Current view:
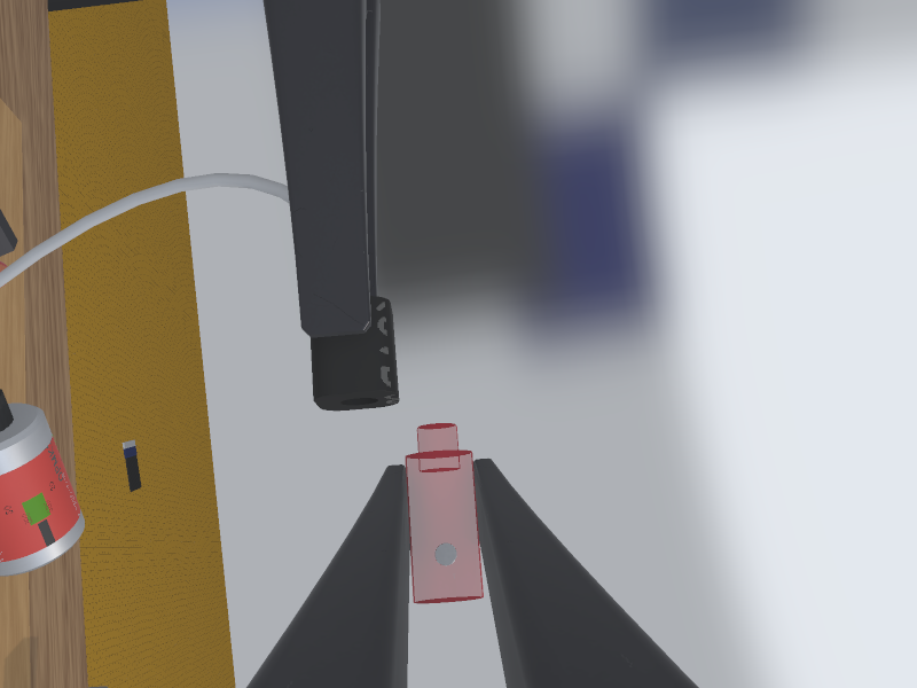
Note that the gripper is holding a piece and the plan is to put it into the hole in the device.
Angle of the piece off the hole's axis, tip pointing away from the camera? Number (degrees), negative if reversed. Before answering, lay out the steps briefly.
If it were straight, the piece would be seen about 82° from end-on
It's seen about 82° from end-on
Its rear end leans 82 - 82 = 0°
=> 0
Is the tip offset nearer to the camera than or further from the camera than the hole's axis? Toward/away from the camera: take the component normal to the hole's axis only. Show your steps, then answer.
Tip at (436, 426), hole at (359, 401)
Gap along the axis ≈ 10.8 mm
Pushed straight in, it lands at (432, 372)
Its miss has a component of 23.5 px nearer to the camera
Scale that way ≈ 0.9 px/mm
Offset = 23.5 / 0.9 = 26.1 mm
=> Nearer
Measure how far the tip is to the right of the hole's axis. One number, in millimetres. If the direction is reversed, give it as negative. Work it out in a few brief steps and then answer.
Tip at (436, 426), hole at (359, 401)
Gap along the axis ≈ 10.8 mm
Pushed straight in, it lands at (432, 372)
Its miss has a component of 74.4 px to the right
Scale that way ≈ 4.69 px/mm
Offset = 74.4 / 4.69 = 15.9 mm
=> 15.9
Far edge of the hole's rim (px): (360, 404)
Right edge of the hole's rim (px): (378, 400)
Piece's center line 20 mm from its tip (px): (443, 530)
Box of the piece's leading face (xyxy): [416, 422, 456, 429]
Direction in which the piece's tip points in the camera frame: [-0.07, -0.97, 0.24]
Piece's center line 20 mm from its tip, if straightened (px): (445, 530)
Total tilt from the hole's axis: 1°
